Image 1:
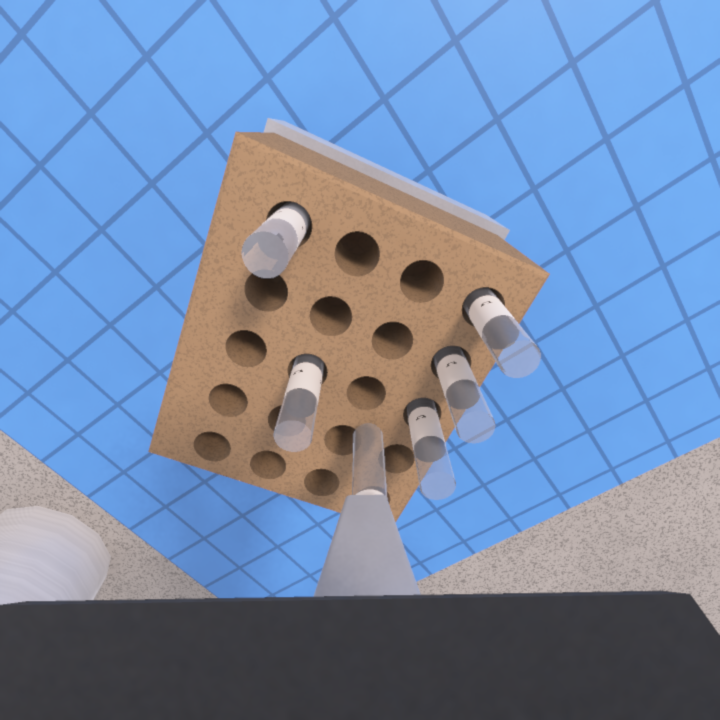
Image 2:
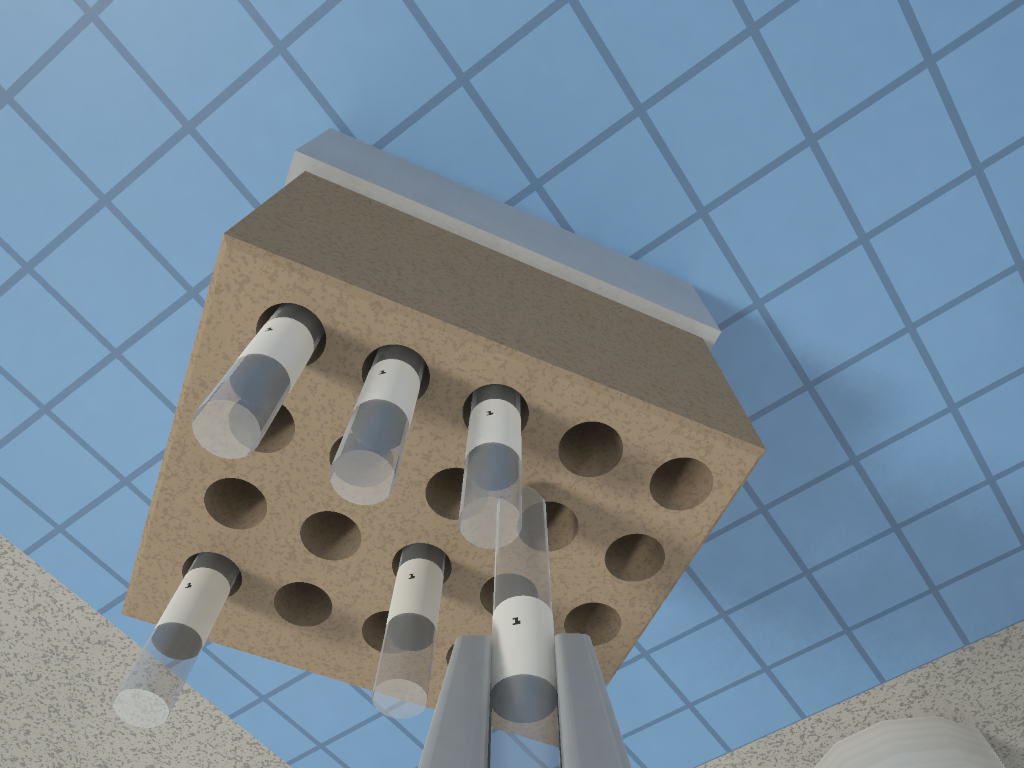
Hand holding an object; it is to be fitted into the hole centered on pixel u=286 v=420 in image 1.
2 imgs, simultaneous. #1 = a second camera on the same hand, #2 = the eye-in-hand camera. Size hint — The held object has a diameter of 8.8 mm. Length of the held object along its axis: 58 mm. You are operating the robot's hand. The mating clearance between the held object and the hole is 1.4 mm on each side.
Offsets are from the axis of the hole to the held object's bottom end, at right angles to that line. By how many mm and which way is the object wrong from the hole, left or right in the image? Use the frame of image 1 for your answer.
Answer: 25 mm right
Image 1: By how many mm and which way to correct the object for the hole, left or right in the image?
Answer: 25 mm left
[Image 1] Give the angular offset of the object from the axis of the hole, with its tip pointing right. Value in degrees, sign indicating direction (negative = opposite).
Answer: 0
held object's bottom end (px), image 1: x=368, y=434
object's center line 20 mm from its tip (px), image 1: x=369, y=479
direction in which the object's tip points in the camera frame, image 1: [0.00, -0.44, 0.90]
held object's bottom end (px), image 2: x=521, y=504
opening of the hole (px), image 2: x=509, y=596
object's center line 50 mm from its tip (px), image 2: x=524, y=743
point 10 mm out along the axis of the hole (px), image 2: x=508, y=633
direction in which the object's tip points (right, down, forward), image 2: [0.00, -0.44, 0.90]
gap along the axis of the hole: 0.4 cm
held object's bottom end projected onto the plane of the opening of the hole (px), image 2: x=521, y=492
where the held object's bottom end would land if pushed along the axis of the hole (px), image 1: x=367, y=426
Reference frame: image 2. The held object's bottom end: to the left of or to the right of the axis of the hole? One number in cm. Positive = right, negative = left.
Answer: 0.2
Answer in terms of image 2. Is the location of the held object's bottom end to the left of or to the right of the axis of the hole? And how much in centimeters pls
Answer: right, 0.2 cm
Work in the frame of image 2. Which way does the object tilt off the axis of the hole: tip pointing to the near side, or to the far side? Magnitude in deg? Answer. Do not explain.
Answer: 0 deg
